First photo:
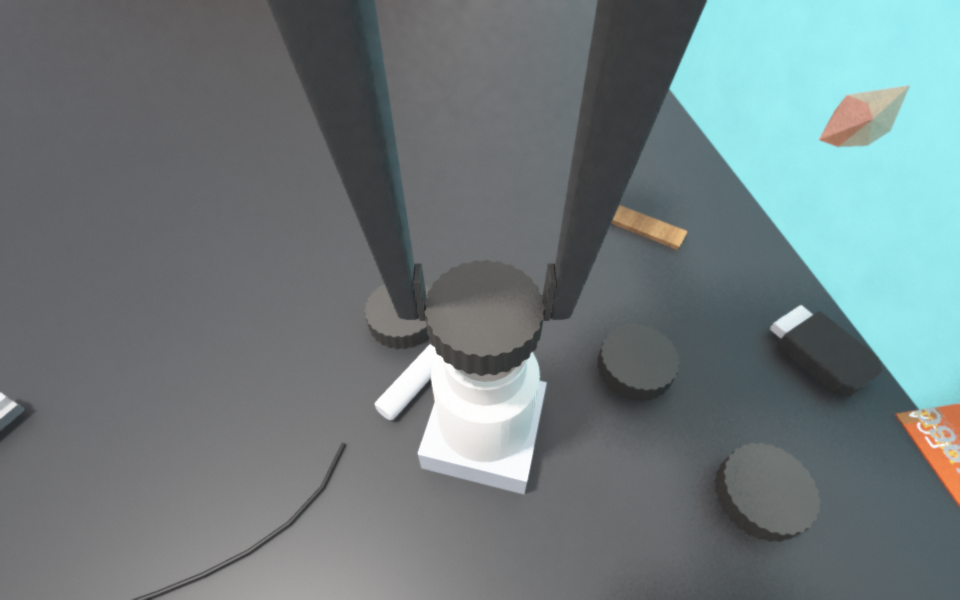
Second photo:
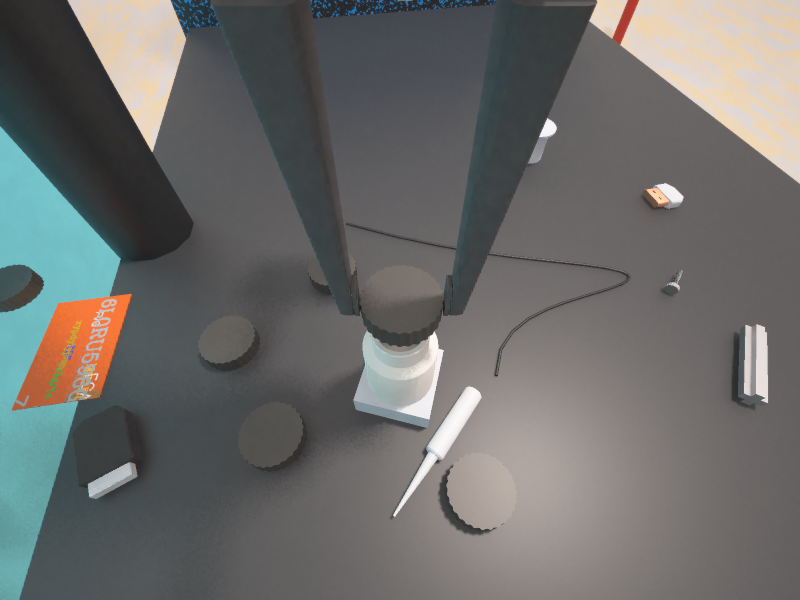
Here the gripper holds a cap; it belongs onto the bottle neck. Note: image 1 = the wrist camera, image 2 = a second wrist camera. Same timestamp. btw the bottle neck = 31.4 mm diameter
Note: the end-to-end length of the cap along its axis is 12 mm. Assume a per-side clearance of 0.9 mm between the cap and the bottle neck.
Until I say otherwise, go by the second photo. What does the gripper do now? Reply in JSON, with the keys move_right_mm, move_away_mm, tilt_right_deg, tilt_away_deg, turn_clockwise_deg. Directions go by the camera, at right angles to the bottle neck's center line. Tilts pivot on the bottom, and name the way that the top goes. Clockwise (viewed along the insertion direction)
{"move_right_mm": -0.5, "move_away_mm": -0.4, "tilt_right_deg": 0, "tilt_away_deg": 0, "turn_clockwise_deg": 0}
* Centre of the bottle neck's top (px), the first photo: (485, 350)
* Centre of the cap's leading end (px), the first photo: (484, 325)
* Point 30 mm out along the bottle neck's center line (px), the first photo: (486, 300)
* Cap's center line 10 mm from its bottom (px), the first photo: (484, 308)
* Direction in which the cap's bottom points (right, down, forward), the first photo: [0.00, 0.61, 0.79]
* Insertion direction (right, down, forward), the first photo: [0.00, 0.61, 0.79]
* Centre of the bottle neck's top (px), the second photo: (400, 329)
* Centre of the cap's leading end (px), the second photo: (401, 311)
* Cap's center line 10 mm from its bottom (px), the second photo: (401, 299)
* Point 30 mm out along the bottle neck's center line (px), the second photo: (400, 295)
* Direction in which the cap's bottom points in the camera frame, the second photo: [0.00, 0.58, 0.82]
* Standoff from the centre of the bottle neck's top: 16 mm
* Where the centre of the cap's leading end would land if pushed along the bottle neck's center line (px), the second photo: (401, 328)
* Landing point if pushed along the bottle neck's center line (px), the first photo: (484, 351)
